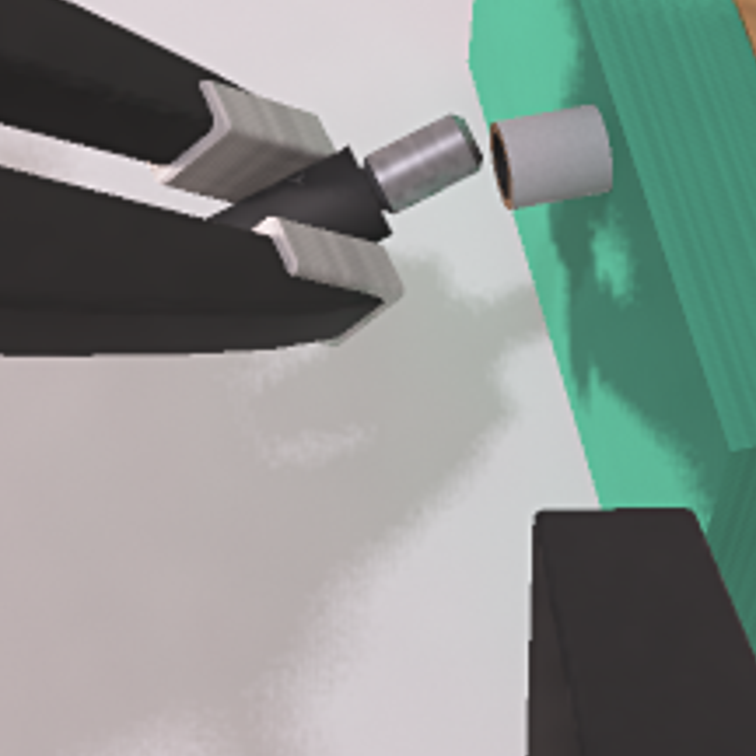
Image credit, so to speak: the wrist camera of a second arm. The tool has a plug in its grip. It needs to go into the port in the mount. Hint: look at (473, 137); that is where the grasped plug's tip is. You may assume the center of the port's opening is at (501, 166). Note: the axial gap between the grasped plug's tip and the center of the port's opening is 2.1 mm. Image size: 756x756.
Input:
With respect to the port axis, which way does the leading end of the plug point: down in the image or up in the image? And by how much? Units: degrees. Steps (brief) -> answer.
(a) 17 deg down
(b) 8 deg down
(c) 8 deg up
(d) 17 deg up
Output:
Leading end at (473, 137)
20 mm back along its center line: (327, 212)
If it were straight, that would be at (313, 167)
The difference has a component of 46.9 px down in the image
At about 8.25 px/mm, that's 46.9 / 8.25 = 5.7 mm
Its back end leans asin(5.7 / 20) = 17° that way, so its leading end points up in the image
Answer: d
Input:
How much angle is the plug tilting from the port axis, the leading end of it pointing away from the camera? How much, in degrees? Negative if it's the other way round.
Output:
-7
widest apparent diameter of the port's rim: 68 px
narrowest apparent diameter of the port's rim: 12 px
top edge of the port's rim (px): (495, 132)
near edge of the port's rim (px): (507, 165)
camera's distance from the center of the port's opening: 31.8 cm
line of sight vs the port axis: 80 deg
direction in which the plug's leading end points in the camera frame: [0.89, -0.45, 0.04]
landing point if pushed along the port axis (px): (490, 134)
